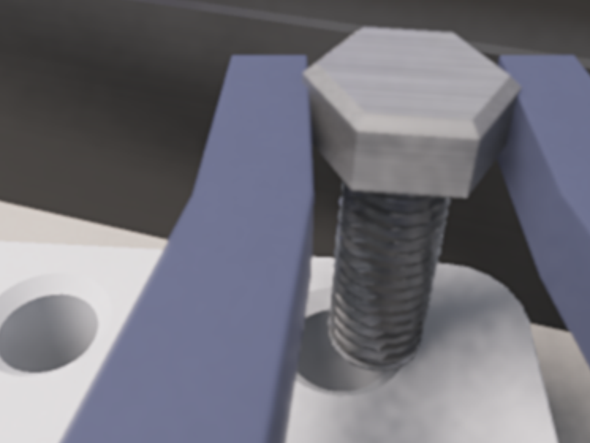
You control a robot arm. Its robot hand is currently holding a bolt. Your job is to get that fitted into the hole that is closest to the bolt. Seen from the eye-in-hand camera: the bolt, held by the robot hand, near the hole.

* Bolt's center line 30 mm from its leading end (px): (402, 143)
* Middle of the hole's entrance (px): (339, 337)

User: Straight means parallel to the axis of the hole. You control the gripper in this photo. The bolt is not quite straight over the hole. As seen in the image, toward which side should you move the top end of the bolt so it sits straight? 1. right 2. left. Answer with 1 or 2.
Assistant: 2

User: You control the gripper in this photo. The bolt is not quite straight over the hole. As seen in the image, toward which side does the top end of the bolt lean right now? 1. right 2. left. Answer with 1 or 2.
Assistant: 1
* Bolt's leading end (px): (374, 334)

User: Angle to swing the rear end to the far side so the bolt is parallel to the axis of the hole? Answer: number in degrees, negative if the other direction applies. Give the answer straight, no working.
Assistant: -0.4
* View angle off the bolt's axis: 40.7°
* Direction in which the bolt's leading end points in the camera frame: [-0.03, 0.83, 0.56]
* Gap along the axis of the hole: 0.3 mm
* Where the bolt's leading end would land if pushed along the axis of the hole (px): (374, 336)

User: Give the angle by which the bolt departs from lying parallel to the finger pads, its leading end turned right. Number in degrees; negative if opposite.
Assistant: -1.9

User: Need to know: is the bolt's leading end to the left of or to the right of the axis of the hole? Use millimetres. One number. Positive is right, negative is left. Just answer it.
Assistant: 4.3

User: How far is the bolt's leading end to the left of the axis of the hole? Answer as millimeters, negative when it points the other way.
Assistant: -4.3
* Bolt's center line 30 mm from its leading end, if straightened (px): (392, 143)

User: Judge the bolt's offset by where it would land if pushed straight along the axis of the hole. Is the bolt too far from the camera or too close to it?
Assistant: Too far from the camera, by 0.8 mm.

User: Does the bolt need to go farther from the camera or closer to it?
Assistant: Closer to the camera, by 0.8 mm.
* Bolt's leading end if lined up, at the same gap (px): (339, 336)
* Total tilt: 1.9°
